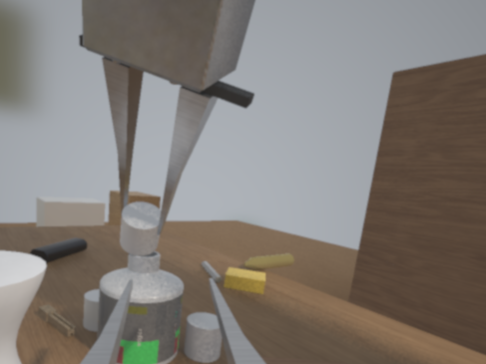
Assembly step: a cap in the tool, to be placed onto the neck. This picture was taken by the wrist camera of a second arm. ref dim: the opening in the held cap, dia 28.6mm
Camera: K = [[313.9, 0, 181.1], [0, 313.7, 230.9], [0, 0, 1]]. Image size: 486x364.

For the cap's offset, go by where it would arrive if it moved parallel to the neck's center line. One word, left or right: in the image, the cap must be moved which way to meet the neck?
right
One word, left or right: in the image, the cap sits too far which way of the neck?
left
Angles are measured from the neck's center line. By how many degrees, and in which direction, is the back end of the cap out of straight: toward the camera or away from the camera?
33°, toward the camera
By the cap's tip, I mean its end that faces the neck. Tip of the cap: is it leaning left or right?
Left.
